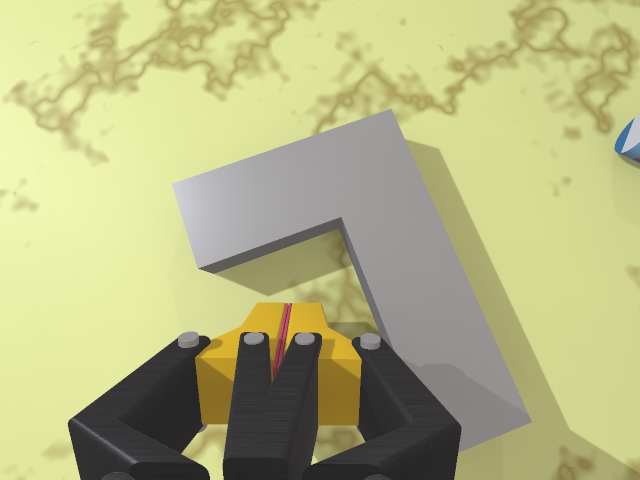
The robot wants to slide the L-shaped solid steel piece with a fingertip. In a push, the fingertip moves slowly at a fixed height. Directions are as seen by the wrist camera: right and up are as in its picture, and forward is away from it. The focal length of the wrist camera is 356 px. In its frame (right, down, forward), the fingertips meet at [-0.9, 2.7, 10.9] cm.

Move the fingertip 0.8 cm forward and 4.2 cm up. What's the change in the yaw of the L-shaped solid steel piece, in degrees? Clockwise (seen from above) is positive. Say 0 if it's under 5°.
21

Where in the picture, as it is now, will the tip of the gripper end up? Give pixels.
[293, 194]

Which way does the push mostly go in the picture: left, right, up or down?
up

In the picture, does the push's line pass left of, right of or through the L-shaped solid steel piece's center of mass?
Left of it

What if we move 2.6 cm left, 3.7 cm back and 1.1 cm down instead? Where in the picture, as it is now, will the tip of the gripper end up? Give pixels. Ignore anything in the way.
[141, 433]

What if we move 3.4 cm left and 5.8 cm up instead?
[179, 141]
